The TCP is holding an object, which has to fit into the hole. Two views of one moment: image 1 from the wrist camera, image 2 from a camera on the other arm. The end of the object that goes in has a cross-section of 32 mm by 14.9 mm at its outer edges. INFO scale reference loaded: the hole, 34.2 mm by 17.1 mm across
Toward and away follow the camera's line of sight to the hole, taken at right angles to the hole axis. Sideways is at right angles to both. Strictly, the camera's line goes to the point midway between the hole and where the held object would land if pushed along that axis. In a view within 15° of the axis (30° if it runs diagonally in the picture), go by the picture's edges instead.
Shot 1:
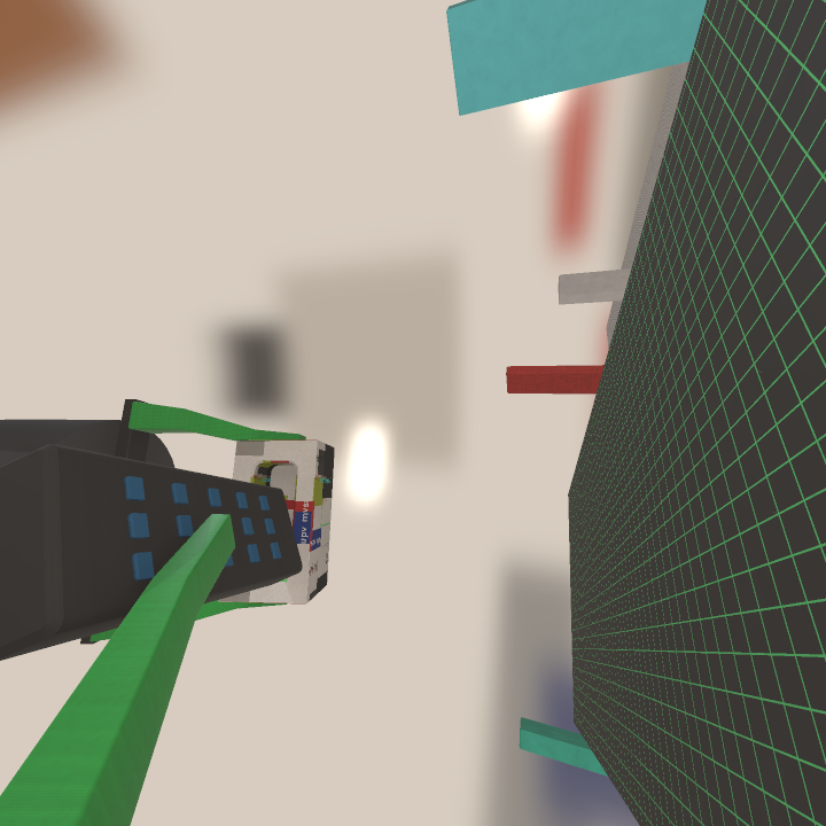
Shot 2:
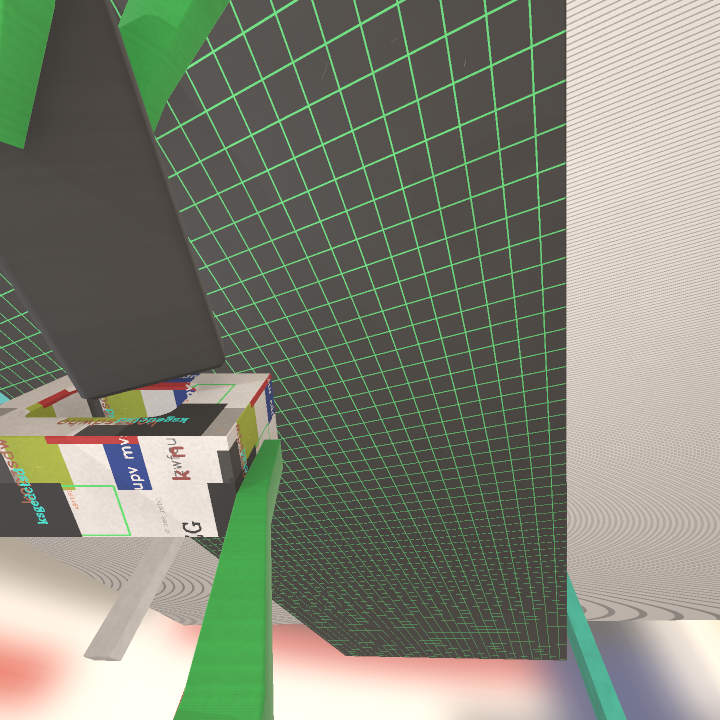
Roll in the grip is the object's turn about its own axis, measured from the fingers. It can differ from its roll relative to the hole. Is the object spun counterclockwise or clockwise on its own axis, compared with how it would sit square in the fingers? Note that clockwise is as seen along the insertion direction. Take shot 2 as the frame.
counterclockwise

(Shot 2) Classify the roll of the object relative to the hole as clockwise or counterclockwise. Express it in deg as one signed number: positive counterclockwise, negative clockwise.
23

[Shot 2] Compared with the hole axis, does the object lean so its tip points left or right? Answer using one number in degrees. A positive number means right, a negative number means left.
9

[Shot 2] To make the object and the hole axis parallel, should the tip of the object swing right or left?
left

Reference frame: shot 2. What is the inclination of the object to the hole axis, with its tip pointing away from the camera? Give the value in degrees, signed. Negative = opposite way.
3

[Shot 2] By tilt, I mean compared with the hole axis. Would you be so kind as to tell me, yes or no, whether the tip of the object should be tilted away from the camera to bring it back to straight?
No

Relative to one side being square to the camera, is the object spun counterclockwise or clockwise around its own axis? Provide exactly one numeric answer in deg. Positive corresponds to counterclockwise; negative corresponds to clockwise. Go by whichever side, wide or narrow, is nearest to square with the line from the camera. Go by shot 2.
-14
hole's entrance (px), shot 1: [271, 506]
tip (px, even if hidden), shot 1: [276, 534]
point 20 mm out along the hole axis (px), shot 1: [246, 509]
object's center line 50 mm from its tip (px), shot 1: [166, 538]
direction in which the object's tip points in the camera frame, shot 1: [0.17, 0.30, 0.94]
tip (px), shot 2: [163, 372]
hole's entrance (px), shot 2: [117, 398]
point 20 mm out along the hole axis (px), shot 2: [93, 321]
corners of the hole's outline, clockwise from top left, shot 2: [15, 415], [78, 384], [200, 384], [164, 415]
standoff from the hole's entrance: 5 mm
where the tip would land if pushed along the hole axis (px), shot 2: [167, 389]
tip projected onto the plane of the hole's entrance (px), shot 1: [281, 533]

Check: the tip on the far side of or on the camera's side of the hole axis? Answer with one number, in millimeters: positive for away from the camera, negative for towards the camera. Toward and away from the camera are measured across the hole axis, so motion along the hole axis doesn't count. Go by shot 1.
-3

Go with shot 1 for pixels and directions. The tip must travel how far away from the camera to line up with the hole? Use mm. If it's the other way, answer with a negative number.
3
